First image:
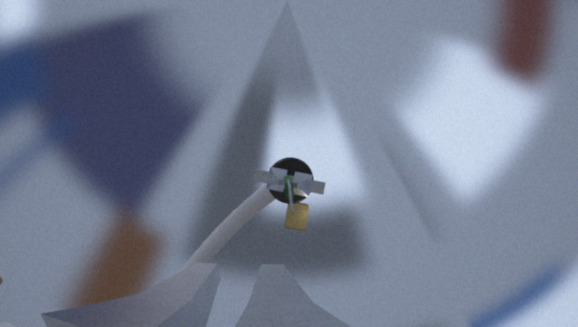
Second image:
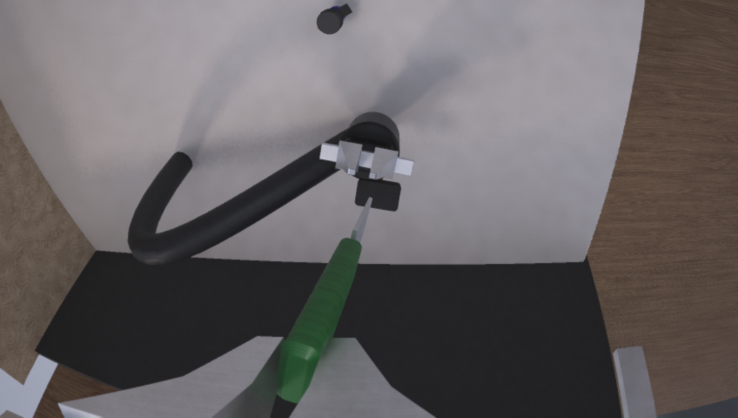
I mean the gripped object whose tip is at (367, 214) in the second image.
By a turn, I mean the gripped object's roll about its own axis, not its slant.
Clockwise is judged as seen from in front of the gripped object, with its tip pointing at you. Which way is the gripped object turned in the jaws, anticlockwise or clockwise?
Anticlockwise

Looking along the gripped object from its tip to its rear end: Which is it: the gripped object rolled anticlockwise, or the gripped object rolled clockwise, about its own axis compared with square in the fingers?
Anticlockwise

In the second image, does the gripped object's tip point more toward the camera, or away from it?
Away
